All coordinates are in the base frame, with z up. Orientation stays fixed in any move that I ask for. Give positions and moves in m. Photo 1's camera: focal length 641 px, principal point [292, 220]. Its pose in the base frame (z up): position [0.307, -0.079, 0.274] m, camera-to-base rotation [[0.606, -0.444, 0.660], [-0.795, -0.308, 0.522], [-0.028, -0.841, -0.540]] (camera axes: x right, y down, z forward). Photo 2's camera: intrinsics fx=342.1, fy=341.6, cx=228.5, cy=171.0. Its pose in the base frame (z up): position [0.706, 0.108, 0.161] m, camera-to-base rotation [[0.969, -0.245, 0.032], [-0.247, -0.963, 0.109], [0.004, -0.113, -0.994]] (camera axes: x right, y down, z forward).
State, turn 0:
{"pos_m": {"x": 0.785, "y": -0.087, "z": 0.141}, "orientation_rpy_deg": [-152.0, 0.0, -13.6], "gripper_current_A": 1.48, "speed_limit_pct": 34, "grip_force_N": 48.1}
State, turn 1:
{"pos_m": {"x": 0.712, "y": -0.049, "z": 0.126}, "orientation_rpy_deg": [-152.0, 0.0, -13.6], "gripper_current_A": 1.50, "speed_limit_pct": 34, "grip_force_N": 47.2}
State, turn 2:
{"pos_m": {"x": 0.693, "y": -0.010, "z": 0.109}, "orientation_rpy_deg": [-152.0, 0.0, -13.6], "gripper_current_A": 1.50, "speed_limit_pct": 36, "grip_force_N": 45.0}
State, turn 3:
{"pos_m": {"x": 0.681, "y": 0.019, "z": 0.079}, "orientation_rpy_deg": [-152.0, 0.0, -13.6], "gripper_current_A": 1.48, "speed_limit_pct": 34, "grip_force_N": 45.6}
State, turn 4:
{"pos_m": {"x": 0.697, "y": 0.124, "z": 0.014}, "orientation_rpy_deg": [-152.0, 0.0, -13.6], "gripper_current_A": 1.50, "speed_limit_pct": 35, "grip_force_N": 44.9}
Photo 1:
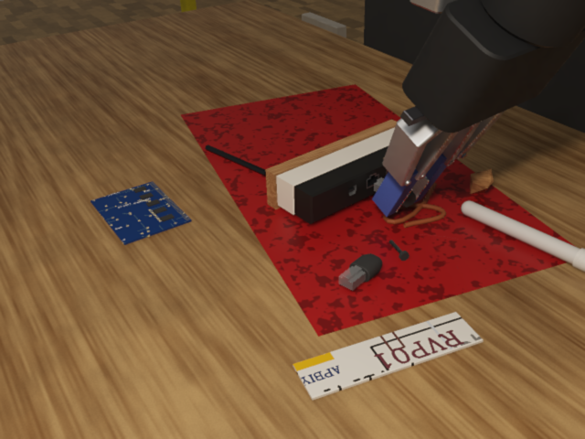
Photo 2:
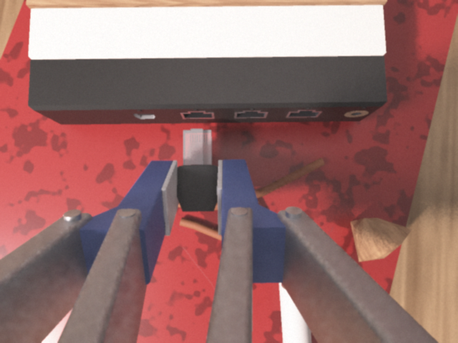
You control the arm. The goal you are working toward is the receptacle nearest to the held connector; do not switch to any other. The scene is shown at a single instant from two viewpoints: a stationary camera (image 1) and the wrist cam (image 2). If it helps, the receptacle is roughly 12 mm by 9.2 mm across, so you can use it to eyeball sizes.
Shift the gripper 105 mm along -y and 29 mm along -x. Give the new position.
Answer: {"x": 0.668, "y": 0.019, "z": 0.014}
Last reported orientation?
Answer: [-152.0, 0.0, -13.6]
